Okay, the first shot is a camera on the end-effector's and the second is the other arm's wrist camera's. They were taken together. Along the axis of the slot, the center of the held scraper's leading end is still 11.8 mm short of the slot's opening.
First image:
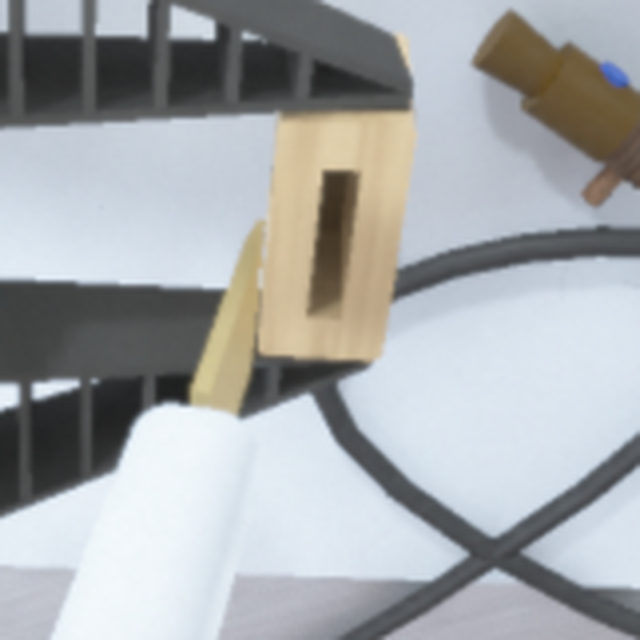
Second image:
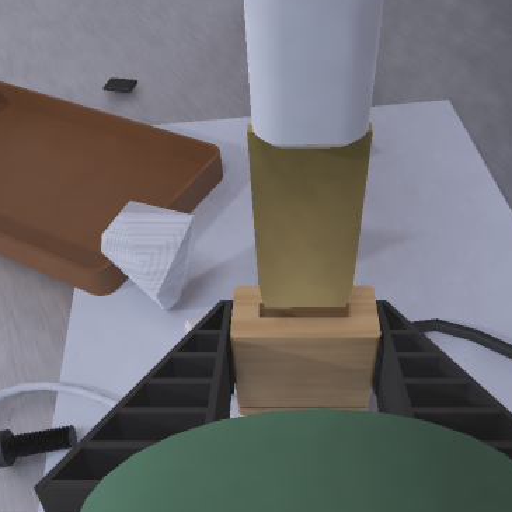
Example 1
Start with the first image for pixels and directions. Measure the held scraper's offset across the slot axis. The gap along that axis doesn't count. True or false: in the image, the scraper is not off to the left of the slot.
False
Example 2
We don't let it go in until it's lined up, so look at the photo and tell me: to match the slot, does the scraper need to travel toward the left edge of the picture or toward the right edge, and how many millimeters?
Toward the right edge, 10.3 mm
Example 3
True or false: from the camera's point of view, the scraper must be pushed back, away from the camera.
True
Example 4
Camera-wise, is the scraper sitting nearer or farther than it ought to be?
nearer
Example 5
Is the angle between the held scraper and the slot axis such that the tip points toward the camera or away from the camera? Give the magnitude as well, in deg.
1° away
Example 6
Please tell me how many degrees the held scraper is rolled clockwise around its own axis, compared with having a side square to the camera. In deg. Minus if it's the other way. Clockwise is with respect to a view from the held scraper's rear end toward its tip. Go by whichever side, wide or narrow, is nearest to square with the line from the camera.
-12
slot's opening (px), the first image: (332, 247)
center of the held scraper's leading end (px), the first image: (256, 281)
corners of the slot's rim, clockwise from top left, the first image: (322, 169), (361, 171), (341, 319), (306, 317)
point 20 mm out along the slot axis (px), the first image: (332, 319)
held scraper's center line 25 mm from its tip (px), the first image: (225, 375)
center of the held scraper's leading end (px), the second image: (305, 305)
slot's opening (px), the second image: (304, 310)
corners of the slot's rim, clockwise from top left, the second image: (259, 303), (349, 303), (351, 317), (258, 317)
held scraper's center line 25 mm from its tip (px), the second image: (307, 222)
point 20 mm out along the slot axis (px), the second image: (307, 247)
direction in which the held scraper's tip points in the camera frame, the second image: [0.01, 0.60, 0.80]
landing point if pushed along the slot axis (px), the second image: (303, 341)
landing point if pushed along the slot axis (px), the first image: (259, 240)
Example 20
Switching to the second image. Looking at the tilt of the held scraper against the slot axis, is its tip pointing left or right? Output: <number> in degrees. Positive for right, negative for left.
0
